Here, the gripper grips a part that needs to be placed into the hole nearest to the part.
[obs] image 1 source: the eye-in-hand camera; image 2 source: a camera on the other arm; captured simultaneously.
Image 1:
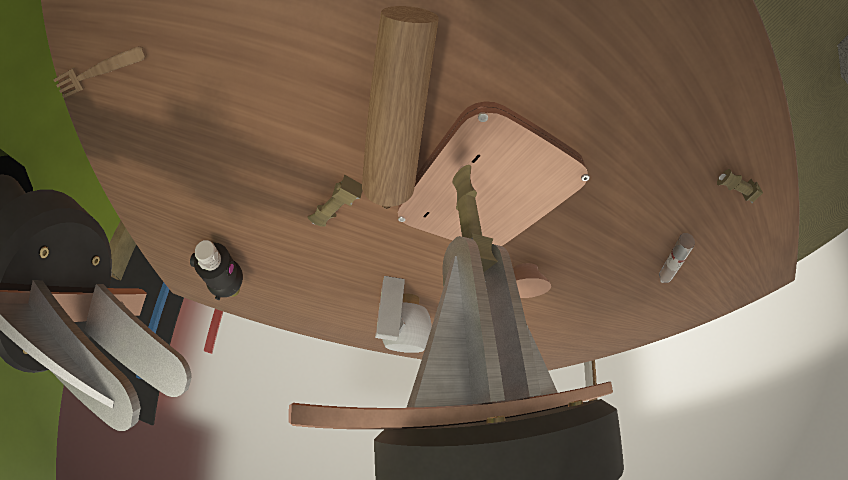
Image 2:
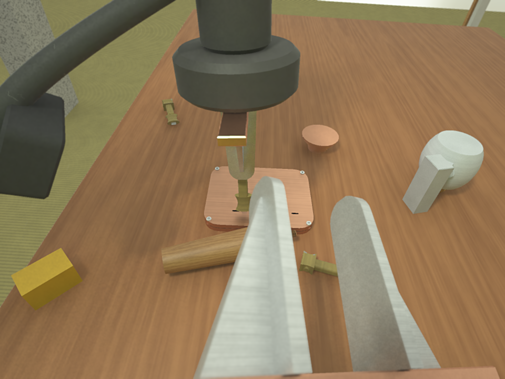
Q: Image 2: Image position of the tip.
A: (244, 213)
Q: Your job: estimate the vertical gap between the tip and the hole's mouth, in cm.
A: 0.18
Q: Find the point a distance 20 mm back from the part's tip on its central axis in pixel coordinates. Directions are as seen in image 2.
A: (243, 196)
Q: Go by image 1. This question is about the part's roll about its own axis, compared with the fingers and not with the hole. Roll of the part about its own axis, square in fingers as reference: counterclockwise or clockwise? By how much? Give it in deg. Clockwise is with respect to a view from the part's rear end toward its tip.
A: Can't tell exactly from this view: probably between 22.0° clockwise and 6.0° counterclockwise. I'd look again from closer, or from another side.
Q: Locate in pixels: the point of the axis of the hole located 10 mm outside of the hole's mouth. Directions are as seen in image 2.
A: (235, 203)
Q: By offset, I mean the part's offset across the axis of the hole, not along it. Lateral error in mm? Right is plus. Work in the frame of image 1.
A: -8.1 mm
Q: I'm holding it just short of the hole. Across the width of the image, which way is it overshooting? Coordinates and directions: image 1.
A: To the left.
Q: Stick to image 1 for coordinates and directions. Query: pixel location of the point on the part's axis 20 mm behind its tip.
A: (465, 198)
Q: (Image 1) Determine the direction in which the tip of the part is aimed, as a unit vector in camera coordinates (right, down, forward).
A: [-0.05, -0.84, 0.54]
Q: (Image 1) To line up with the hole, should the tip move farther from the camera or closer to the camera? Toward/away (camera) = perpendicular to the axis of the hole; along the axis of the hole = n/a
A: closer
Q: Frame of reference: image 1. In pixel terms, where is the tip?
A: (460, 168)
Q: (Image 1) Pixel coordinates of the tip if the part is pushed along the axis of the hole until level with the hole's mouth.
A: (460, 165)
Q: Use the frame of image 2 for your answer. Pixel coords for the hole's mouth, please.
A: (235, 210)
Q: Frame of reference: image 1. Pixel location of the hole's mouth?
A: (476, 158)
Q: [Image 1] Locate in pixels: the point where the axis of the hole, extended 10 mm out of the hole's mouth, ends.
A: (476, 172)
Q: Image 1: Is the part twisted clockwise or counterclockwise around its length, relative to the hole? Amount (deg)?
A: Can't tell exactly from this view: probably between 21.0° clockwise and 7.0° counterclockwise. I'd look again from closer, or from another side.
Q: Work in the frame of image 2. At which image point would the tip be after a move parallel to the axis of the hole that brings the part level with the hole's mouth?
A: (244, 214)
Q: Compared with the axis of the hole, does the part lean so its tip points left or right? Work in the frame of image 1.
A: left
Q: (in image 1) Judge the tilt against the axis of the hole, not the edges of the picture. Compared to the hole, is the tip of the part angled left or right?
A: Left.
